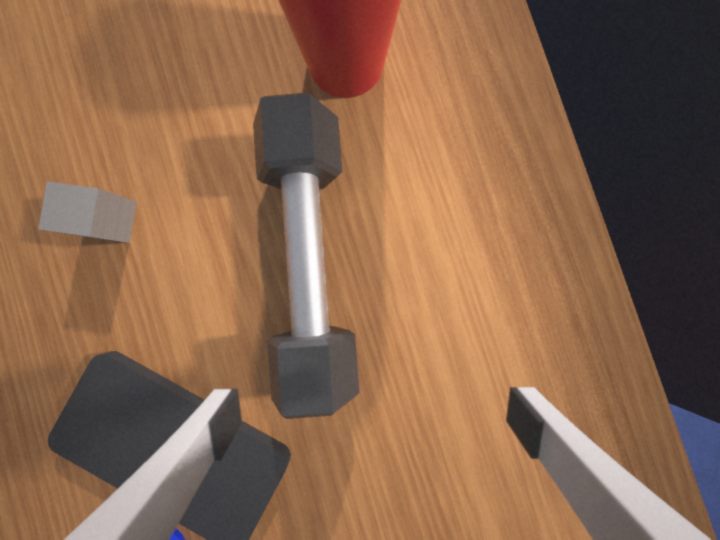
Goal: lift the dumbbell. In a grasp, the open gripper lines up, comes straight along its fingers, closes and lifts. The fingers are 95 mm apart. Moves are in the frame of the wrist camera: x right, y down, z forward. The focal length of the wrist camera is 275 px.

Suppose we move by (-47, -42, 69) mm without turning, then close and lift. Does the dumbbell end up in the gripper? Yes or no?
No

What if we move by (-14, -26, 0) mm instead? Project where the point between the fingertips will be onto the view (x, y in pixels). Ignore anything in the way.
(332, 331)

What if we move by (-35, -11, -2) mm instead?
(274, 375)

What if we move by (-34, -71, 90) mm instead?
(317, 236)

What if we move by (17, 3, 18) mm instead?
(412, 392)

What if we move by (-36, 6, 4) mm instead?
(275, 414)

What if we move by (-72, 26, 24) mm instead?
(207, 436)

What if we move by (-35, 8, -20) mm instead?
(254, 467)
